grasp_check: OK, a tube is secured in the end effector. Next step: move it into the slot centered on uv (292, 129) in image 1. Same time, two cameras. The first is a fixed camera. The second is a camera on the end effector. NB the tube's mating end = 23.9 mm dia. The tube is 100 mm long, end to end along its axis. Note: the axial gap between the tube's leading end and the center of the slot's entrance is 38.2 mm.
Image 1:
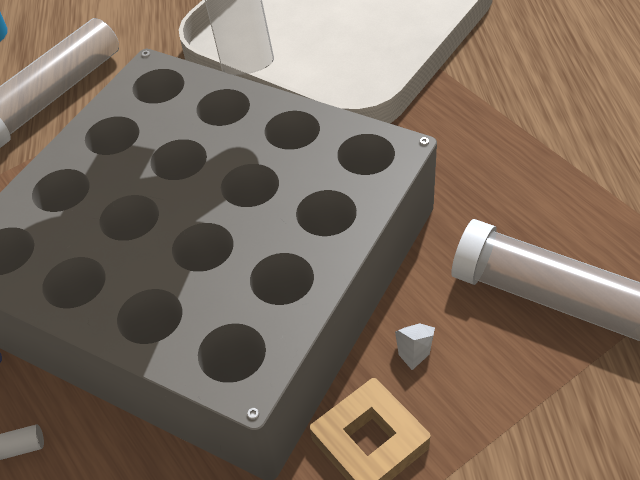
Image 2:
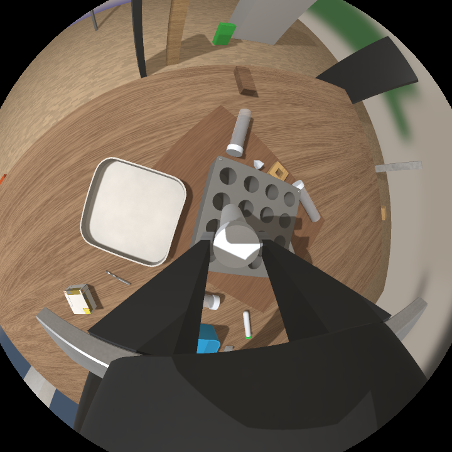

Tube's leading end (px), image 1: [248, 65]
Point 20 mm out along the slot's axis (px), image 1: [288, 98]
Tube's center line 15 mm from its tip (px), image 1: [240, 33]
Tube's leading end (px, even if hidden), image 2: [231, 213]
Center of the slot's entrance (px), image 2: [221, 201]
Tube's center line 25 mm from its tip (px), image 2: [232, 218]
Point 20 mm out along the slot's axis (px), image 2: [225, 200]
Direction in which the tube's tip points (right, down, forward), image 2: [0.00, -0.28, 0.96]
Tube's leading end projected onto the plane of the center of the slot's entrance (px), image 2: [222, 212]
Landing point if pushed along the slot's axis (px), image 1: [259, 127]

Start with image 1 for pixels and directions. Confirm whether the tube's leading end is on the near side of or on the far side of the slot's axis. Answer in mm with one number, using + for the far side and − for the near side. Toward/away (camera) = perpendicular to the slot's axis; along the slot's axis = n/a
5

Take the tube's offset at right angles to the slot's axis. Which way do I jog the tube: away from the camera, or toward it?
toward

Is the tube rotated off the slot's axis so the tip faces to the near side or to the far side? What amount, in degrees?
20° to the near side

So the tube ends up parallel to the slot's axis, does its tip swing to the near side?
No

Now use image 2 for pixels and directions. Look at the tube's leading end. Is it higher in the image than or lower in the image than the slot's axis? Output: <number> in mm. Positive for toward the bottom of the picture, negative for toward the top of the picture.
16

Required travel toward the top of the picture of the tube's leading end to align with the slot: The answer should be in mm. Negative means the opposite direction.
16

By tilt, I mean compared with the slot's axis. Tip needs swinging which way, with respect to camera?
Toward the camera.
